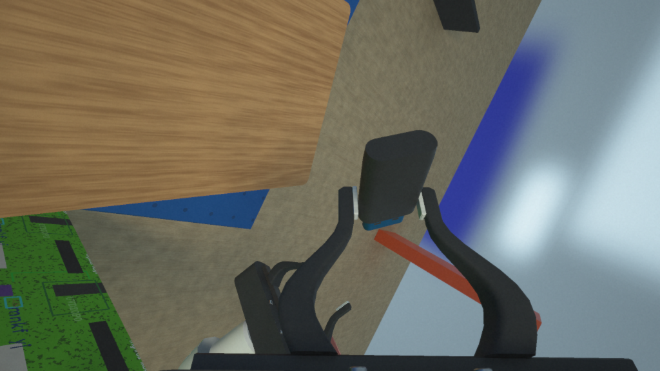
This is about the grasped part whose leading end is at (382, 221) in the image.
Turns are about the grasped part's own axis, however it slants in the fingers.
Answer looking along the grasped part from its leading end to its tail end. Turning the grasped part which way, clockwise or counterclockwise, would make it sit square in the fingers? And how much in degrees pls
counterclockwise, 17°
